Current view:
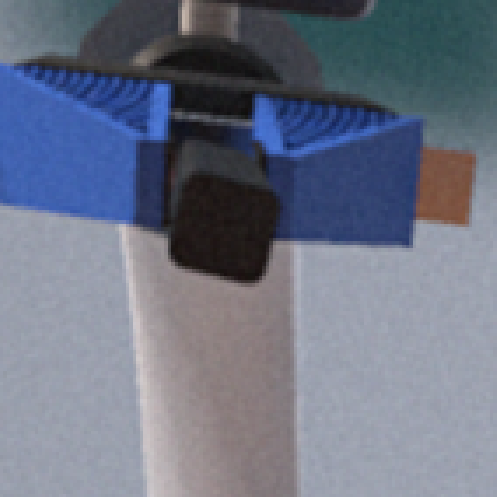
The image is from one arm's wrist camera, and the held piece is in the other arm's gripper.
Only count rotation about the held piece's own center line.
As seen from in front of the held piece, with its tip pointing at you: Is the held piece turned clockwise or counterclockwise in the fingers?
Clockwise

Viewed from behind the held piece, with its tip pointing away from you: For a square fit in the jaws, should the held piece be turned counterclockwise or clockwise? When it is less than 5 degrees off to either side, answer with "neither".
Clockwise

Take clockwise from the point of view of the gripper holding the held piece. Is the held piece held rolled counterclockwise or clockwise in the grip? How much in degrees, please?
Counterclockwise, 9 degrees

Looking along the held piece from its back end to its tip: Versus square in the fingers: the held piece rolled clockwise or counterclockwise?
Counterclockwise
